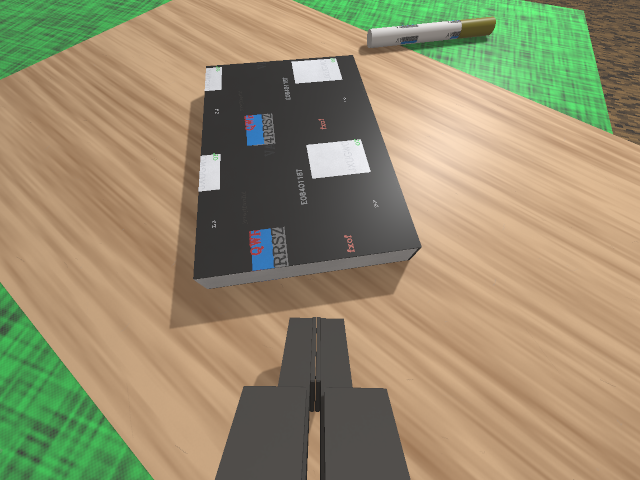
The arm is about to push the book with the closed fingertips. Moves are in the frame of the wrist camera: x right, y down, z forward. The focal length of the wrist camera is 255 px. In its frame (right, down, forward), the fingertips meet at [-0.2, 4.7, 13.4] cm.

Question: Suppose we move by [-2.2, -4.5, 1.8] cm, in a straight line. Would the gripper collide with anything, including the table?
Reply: Yes

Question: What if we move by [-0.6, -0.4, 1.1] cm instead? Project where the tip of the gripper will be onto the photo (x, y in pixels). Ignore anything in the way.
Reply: [306, 316]

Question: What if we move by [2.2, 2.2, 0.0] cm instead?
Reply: [357, 371]

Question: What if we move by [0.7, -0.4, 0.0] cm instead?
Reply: [329, 323]
